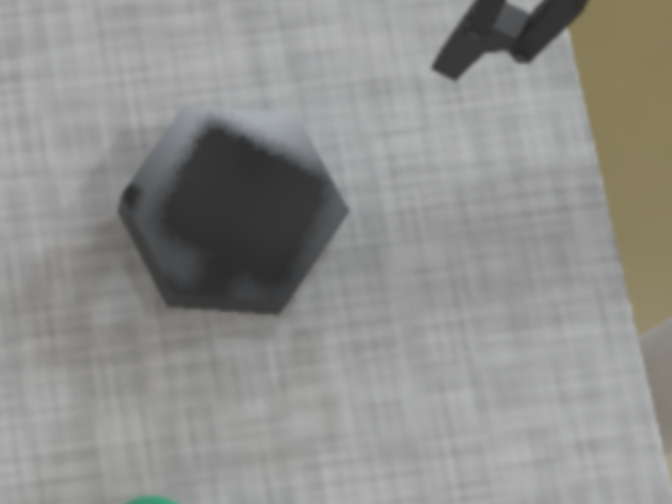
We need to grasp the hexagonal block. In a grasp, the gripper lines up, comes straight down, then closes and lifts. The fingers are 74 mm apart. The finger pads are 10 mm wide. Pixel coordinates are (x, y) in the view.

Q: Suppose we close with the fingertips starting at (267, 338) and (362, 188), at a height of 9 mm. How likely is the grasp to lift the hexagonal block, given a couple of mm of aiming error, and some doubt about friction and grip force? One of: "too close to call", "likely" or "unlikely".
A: too close to call
